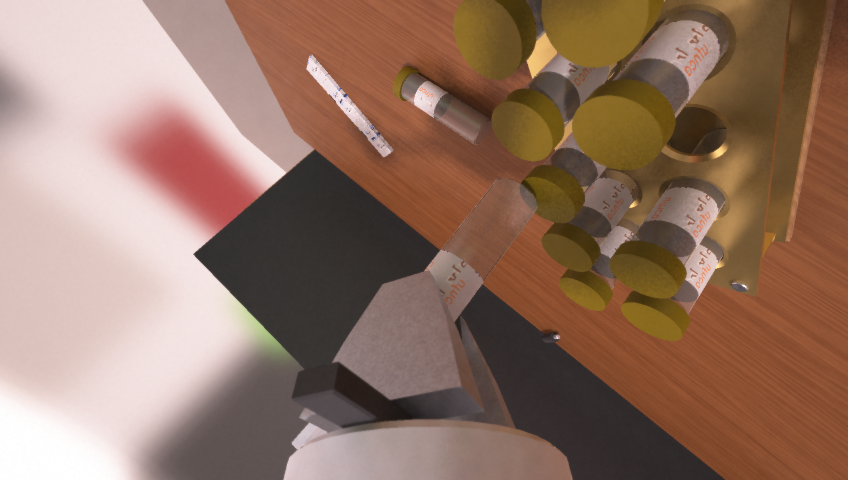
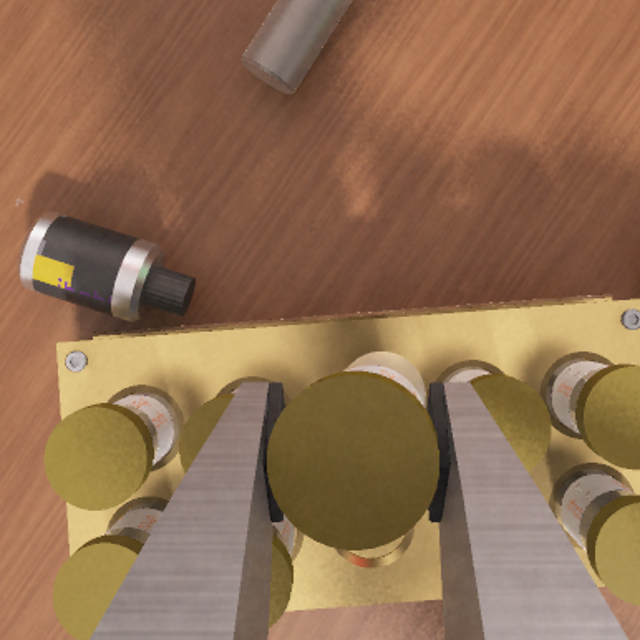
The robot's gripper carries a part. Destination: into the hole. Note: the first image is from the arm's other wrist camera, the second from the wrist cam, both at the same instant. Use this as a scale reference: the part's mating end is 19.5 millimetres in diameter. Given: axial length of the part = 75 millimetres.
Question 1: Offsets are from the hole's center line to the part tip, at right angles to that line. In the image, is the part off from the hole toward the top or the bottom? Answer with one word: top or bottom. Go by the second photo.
top

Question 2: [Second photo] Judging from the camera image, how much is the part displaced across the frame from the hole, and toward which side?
1.4 mm toward the right

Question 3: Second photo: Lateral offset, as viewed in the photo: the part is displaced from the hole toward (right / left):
Right

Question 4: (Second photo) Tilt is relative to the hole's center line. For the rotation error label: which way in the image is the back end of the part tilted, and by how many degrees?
Left, 5°

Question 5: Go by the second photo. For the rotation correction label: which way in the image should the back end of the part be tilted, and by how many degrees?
Right, 5°

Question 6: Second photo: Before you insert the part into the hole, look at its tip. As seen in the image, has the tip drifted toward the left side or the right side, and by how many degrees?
The right side, 5 degrees
